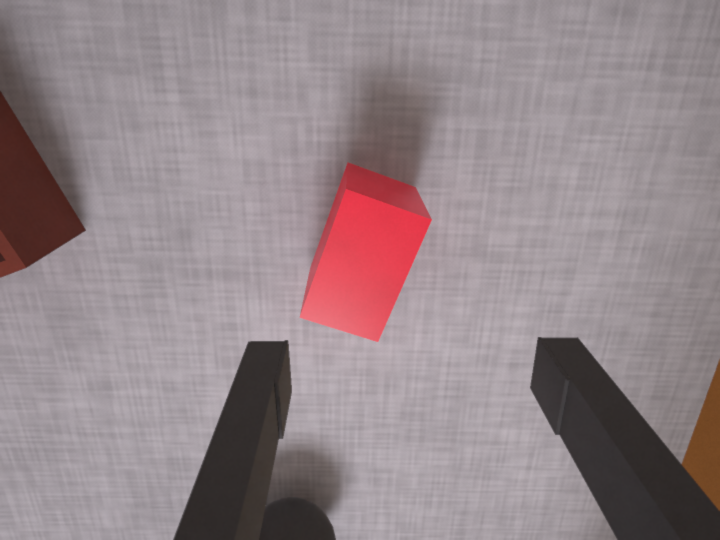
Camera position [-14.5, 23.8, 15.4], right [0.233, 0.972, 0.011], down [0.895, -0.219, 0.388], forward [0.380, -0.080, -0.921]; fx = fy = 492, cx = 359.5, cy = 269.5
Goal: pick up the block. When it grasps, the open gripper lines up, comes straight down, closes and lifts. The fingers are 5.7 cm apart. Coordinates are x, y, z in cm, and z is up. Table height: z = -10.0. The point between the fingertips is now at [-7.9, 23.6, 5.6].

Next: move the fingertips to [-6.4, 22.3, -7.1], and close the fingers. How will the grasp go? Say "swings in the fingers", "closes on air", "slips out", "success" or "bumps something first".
success

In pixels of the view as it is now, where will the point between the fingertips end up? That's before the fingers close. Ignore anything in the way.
[362, 247]

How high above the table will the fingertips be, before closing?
2.9 cm

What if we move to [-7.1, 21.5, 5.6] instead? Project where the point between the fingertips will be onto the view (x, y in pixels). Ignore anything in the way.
[331, 405]

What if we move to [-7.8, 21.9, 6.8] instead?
[341, 413]

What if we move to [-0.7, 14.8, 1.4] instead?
[210, 502]

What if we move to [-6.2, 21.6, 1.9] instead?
[348, 353]

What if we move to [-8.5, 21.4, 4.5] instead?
[318, 335]

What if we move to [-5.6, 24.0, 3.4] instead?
[431, 383]

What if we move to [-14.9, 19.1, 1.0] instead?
[182, 90]
